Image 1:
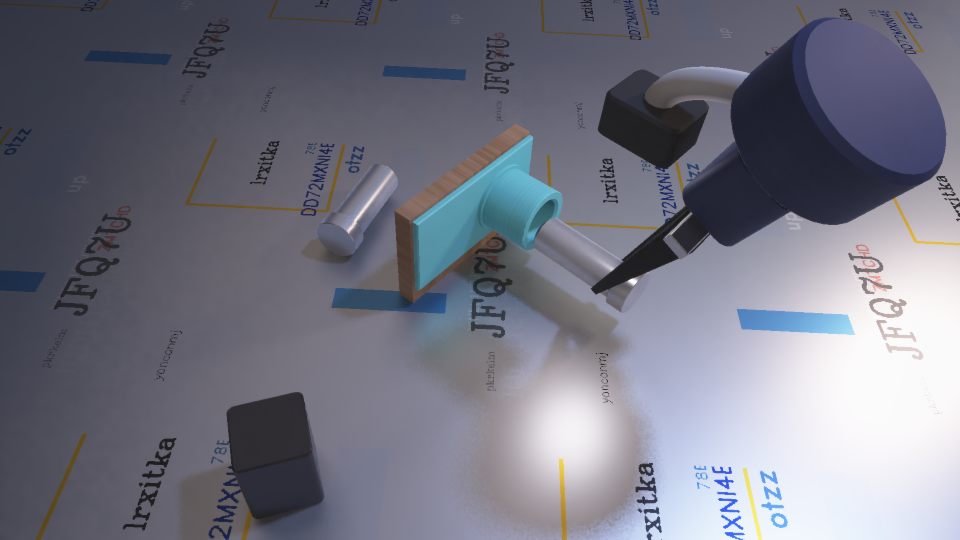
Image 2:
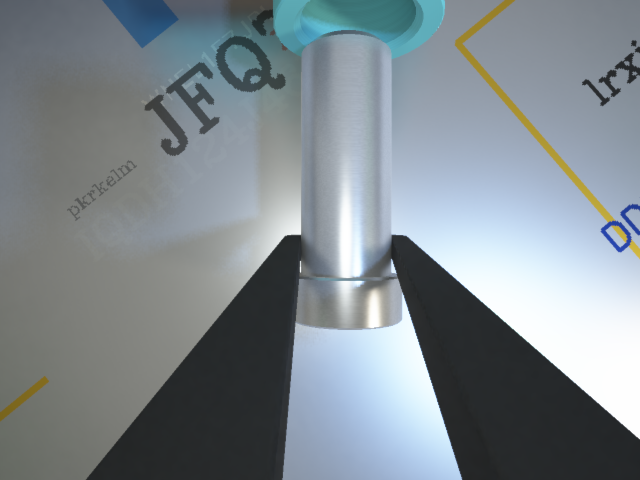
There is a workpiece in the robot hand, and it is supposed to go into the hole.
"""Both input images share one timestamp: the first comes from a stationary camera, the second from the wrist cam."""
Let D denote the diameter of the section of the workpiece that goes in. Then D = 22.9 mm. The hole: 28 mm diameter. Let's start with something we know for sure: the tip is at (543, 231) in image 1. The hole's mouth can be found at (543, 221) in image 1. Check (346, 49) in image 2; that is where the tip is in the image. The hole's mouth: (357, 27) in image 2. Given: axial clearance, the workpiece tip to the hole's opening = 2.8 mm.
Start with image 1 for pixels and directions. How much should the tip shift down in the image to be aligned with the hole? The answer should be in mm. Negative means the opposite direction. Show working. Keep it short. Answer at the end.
Tip at (543, 231), hole at (543, 221)
Gap along the axis ≈ 2.8 mm
Pushed straight in, it lands at (539, 229)
Its miss has a component of 8.6 px down in the image
Scale that way ≈ 1.63 px/mm
Offset = 8.6 / 1.63 = 5.3 mm
Answer: -5.3
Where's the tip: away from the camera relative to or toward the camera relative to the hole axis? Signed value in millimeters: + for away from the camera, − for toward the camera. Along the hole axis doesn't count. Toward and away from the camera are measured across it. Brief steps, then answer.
Image 1: tip at (543, 231), hole at (543, 221)
Image 2: tip at (346, 49), hole at (357, 27)
Let g be the gap along the axis, d the offset away from image 1's camera, and s the offset downward in image 1
s ≈ 5.3 mm
In image 1 it looks 3.3 mm out along the axis: 0.93 g + 0.38 d = 3.3
In image 2 it looks -3.1 mm across the axis (right is positive): 0.58 d - 0.82 s = -3.1
Solving: g = 2.7 mm, d = 2.1 mm
Answer: 2.1
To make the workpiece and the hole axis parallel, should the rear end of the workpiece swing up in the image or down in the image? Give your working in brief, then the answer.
Tip at (543, 231)
50 mm back along its center line: (609, 275)
If it were straight, that would be at (611, 272)
The difference has a component of 4.0 px down in the image
At about 1.71 px/mm, that's 4.0 / 1.71 = 2.3 mm
Its rear end leans asin(2.3 / 50) = 3° that way, so its tip points up in the image
Answer: up
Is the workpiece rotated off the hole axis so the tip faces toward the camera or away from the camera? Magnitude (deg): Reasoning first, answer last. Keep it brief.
If it were straight, the workpiece would be seen about 68° from end-on
It's seen about 69° from end-on
Its rear end leans 69 - 68 = 1° away from the camera, so its tip points toward the camera
Answer: toward, 1°
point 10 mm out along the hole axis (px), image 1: (556, 229)
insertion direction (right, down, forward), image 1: [-0.76, -0.49, 0.42]
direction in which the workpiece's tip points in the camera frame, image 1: [-0.74, -0.53, 0.40]
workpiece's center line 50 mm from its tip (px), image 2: (345, 244)
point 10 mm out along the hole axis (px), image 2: (358, 67)
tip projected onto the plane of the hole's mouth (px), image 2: (345, 38)
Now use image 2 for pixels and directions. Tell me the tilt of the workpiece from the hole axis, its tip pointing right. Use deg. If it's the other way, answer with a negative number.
2
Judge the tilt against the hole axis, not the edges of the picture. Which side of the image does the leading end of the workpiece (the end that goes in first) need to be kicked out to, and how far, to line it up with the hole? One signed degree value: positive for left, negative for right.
2°
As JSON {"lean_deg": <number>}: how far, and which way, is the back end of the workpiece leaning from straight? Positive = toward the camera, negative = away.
{"lean_deg": -2}
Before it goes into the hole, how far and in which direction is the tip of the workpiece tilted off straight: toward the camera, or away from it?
2° toward the camera
